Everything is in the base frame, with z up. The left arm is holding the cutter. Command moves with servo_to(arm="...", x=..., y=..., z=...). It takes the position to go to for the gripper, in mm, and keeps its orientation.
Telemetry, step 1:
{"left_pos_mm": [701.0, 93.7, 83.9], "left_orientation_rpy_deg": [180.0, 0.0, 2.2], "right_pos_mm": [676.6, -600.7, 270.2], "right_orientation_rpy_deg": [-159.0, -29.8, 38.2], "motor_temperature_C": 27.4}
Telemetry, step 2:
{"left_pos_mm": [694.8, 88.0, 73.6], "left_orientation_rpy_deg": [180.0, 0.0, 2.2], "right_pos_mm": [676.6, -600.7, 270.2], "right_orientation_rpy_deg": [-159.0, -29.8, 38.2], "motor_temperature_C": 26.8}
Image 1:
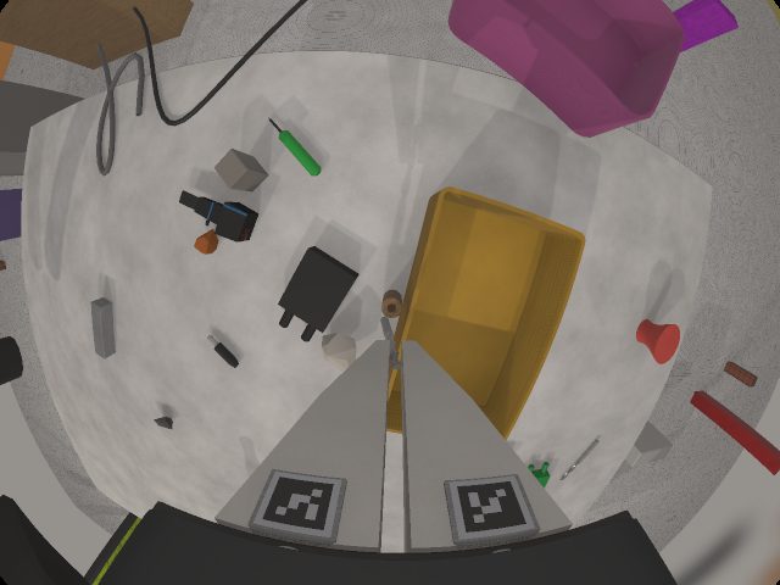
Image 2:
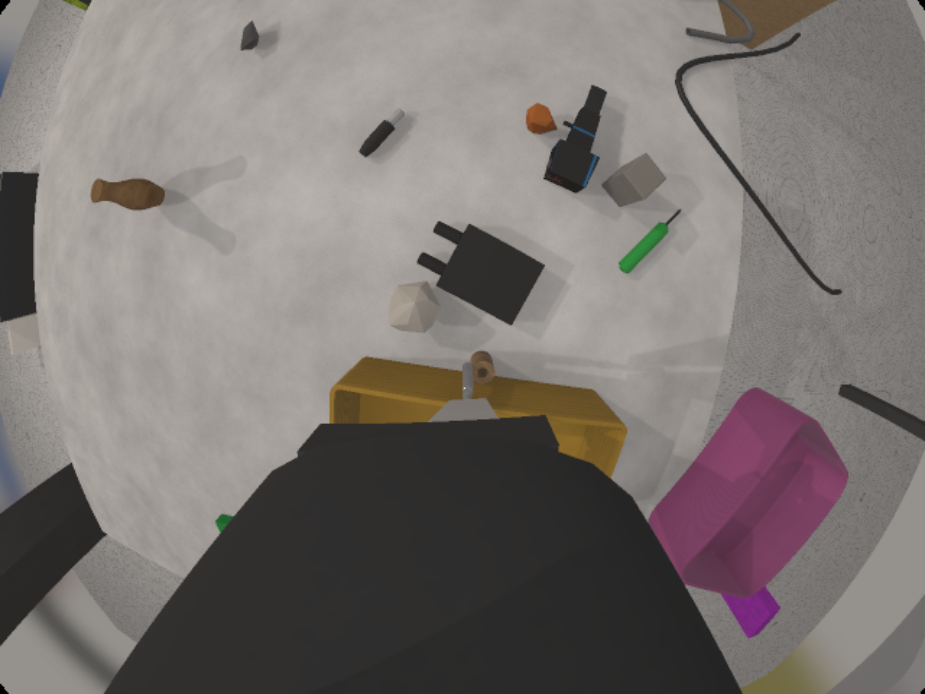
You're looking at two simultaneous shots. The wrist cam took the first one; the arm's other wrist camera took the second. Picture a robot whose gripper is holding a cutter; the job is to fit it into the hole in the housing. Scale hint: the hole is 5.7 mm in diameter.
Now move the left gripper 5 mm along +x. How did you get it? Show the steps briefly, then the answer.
Now at [694.8, 88.0, 73.6]
Move by [5.0, 0.0, 0.0]
x: 694.8 + 5.0 = 699.8
y: 88.0 + 0.0 = 88.0
z: 73.6 + 0.0 = 73.6
Answer: servo_to(arm="left", x=699.8, y=88.0, z=73.6)
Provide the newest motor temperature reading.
26.8 C
